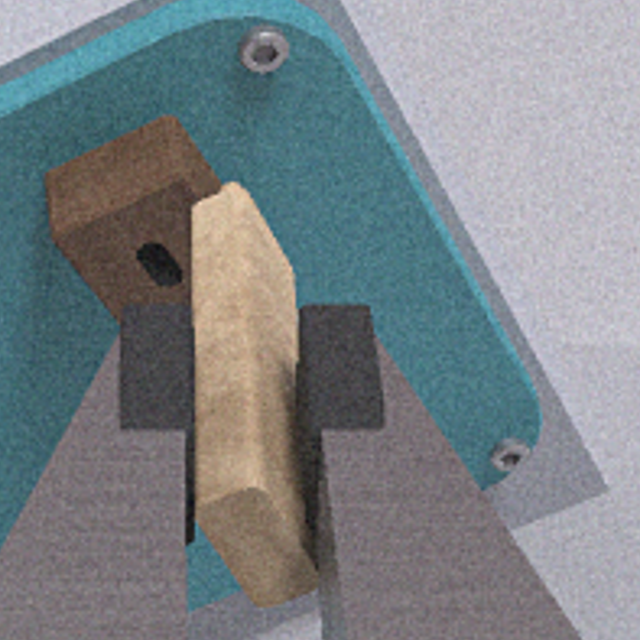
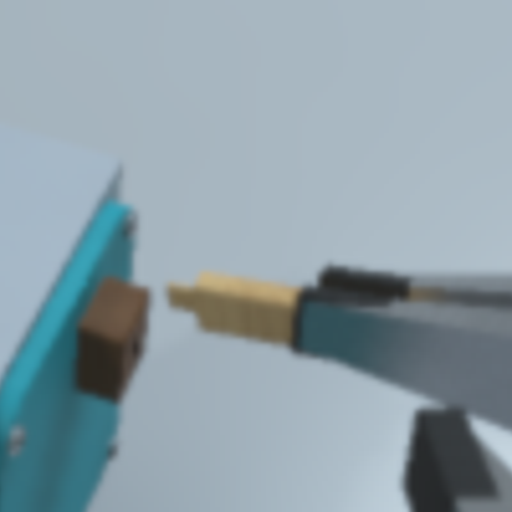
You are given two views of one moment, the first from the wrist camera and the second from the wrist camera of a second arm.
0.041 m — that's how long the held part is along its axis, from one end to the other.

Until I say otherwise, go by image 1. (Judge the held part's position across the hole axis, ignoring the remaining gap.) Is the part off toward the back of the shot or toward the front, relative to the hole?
Toward the front

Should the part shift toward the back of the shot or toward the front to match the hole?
Toward the back

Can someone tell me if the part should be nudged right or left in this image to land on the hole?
It should be nudged left.

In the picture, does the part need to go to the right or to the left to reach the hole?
It needs to go to the left.

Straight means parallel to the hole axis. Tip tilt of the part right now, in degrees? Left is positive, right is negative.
-6°

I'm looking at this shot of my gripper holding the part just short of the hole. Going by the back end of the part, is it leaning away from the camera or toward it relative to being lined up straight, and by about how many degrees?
Toward the camera, 11°

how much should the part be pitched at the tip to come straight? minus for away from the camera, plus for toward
+11°

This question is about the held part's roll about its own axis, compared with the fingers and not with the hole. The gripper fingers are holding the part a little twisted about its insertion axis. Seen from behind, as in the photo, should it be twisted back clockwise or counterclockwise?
Clockwise
